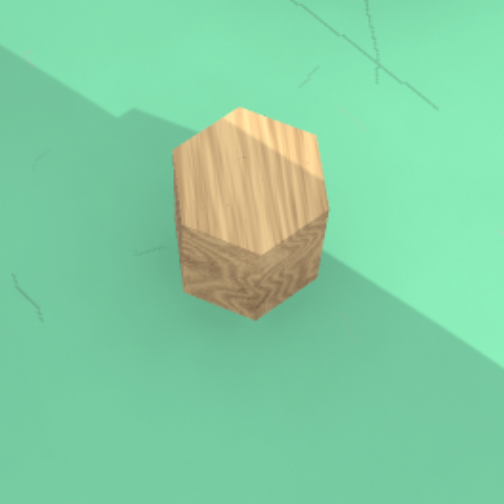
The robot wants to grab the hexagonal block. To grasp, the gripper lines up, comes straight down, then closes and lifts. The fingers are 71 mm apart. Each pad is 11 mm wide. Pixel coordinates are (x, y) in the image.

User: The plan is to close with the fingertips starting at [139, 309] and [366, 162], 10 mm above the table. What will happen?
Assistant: It's held firmly, and lifts cleanly.
